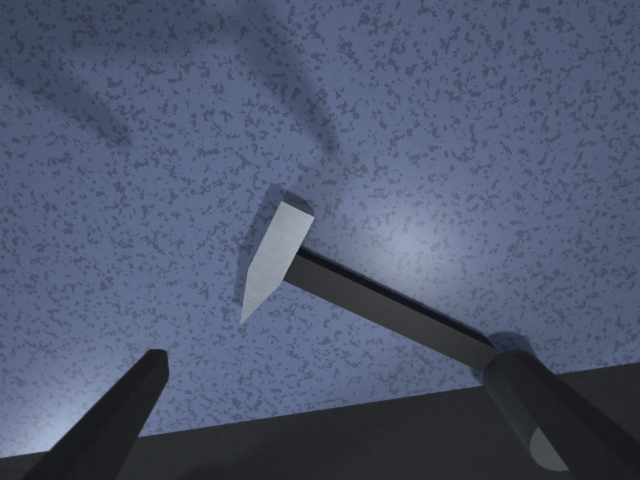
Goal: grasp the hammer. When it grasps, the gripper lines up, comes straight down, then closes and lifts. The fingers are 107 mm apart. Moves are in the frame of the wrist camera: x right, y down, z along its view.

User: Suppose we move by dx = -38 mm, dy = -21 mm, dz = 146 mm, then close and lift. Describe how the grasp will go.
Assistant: It's held firmly, and lifts cleanly.
